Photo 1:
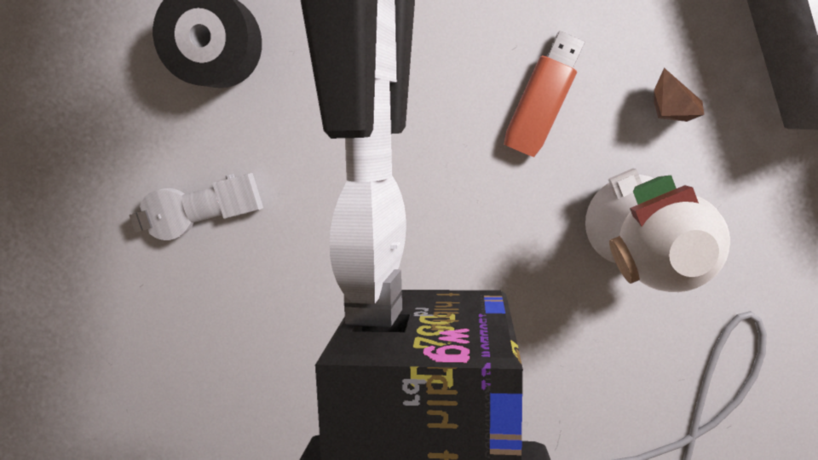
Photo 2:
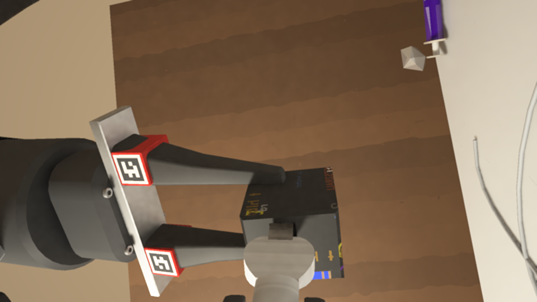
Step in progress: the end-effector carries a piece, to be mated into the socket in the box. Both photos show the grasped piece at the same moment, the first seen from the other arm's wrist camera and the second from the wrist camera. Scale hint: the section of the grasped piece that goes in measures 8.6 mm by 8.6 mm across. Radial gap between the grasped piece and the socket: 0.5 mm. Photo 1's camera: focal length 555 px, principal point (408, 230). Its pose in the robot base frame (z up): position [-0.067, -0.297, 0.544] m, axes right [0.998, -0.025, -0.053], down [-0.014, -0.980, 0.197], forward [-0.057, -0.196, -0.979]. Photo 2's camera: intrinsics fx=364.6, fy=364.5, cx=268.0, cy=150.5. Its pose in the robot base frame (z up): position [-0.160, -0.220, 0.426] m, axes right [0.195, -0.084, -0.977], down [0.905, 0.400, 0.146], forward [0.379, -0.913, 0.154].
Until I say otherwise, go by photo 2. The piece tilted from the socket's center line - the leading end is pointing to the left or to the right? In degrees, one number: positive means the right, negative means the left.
0

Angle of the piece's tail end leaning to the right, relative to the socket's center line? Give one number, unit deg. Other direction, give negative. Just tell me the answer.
0

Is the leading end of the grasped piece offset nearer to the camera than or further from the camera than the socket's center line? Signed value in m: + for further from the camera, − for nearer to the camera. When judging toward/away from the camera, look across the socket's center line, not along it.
-0.001

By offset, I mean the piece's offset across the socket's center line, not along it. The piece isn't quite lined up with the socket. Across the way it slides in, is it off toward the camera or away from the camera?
toward

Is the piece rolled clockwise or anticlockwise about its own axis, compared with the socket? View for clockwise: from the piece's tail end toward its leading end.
Clockwise

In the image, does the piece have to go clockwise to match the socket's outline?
No.

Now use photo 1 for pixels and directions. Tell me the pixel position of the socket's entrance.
(382, 322)

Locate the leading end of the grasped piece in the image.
(374, 317)

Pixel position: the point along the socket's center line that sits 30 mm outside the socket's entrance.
(376, 161)

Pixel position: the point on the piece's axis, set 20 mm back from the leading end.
(371, 212)

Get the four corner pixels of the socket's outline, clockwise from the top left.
(361, 312), (410, 313), (404, 332), (351, 331)

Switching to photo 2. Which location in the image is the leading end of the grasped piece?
(281, 232)

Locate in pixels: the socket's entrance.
(283, 233)

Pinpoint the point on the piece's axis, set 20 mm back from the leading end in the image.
(278, 269)

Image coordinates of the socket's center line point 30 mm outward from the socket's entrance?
(279, 292)

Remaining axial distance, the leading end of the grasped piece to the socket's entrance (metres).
0.001 m

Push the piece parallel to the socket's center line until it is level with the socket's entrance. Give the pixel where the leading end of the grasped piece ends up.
(282, 230)

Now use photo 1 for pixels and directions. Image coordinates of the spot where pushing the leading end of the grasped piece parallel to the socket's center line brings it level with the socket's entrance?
(374, 322)
